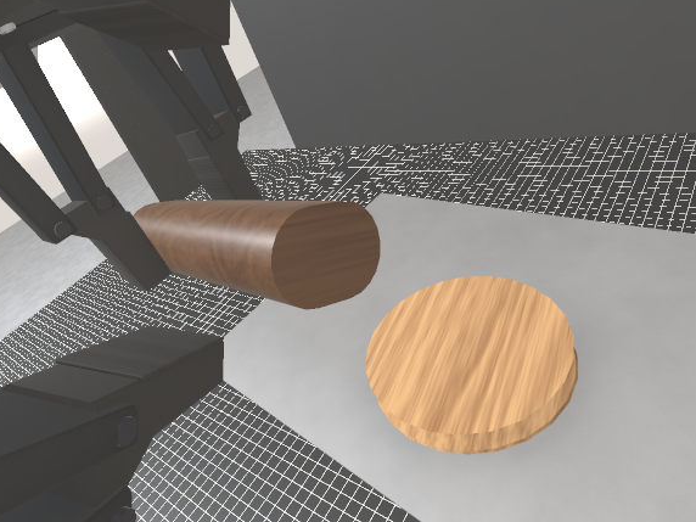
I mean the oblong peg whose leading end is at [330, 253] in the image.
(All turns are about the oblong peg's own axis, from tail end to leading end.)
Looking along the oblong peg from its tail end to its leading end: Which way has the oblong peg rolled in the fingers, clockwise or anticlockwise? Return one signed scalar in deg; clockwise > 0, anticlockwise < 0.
-27.3

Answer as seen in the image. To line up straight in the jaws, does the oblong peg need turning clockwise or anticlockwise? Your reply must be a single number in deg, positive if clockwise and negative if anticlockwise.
-27.3

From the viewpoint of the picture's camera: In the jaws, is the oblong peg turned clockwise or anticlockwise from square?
Clockwise

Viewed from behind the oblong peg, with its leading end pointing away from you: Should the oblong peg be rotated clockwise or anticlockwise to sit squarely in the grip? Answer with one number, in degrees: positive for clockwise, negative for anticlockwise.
27.3
